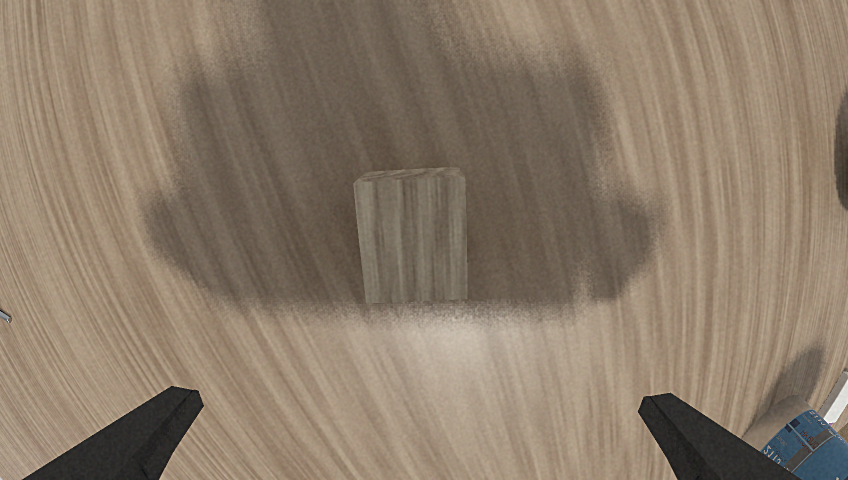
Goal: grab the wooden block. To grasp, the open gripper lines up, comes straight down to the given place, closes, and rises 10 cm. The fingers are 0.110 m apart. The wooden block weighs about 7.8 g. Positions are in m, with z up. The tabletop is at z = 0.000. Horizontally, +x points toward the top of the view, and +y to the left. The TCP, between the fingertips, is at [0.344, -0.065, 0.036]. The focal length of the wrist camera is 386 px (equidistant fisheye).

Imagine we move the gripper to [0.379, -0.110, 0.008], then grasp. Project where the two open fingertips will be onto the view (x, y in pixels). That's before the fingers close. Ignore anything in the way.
[382, 234] and [731, 240]

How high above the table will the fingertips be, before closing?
0.008 m

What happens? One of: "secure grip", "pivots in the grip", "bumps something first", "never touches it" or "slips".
bumps something first
